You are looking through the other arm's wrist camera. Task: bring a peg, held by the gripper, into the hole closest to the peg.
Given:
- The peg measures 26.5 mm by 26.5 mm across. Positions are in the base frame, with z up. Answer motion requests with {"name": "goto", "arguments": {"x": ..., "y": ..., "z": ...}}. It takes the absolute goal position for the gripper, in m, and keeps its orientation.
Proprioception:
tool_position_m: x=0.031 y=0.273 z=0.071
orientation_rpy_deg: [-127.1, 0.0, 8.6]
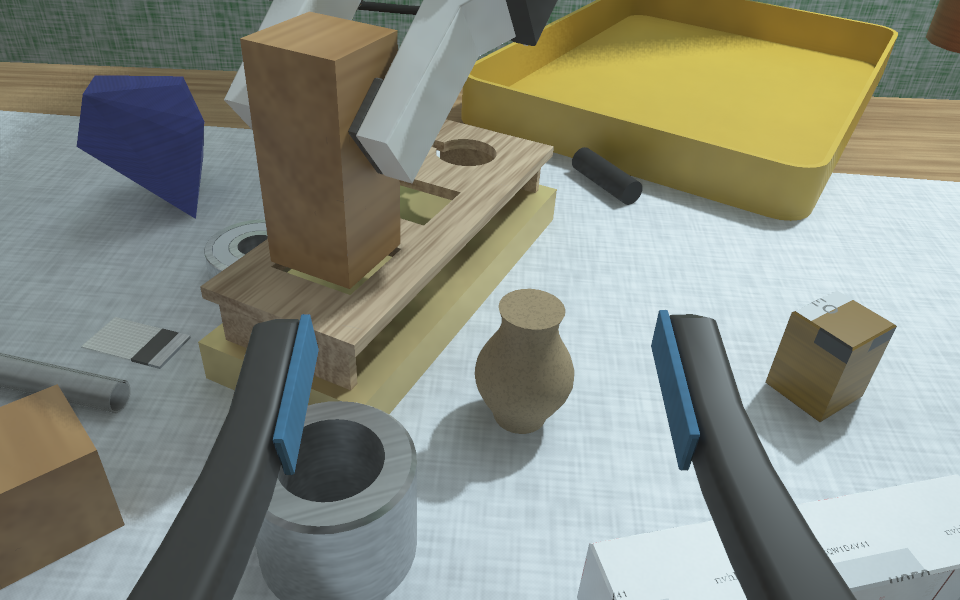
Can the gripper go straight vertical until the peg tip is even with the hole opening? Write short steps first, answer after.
Now at x=0.031 y=0.273 z=0.071
Move by x=0.000 y=0.000 z=-0.002
x: 0.031 + 0.000 = 0.031
y: 0.273 + 0.000 = 0.273
z: 0.071 - 0.002 = 0.069
Answer: {"name": "goto", "arguments": {"x": 0.031, "y": 0.273, "z": 0.069}}
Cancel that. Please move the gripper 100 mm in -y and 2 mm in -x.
{"name": "goto", "arguments": {"x": 0.029, "y": 0.173, "z": 0.071}}
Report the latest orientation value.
[-127.1, 0.0, 8.6]
